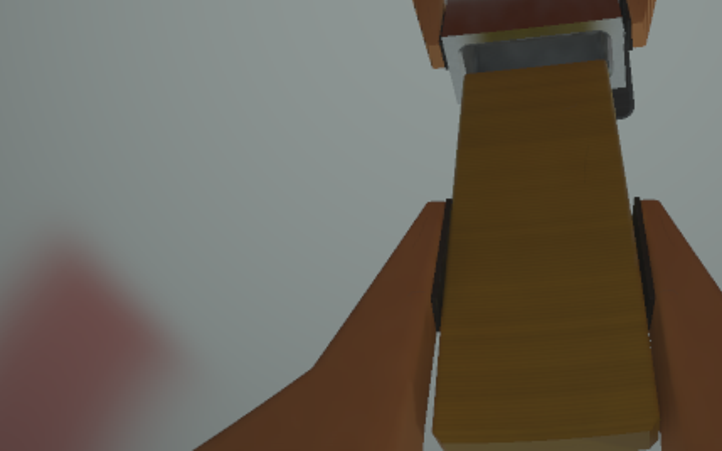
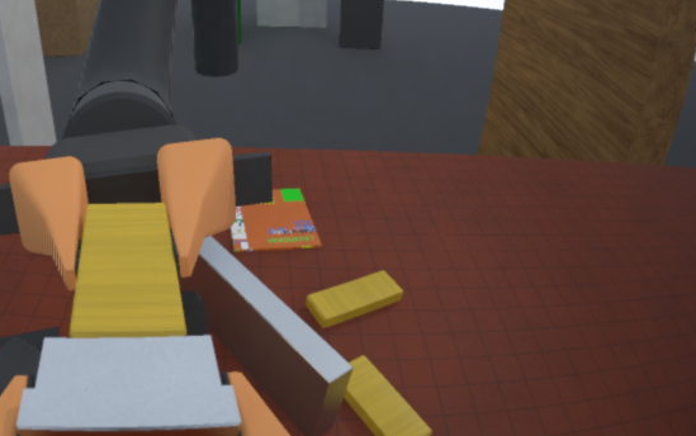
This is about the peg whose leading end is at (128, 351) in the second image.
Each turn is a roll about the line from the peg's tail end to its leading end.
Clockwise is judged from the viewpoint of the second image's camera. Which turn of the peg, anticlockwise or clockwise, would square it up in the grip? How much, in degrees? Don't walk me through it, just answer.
anticlockwise, 6°
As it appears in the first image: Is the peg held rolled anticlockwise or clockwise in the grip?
anticlockwise
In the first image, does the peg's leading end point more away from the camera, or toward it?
away
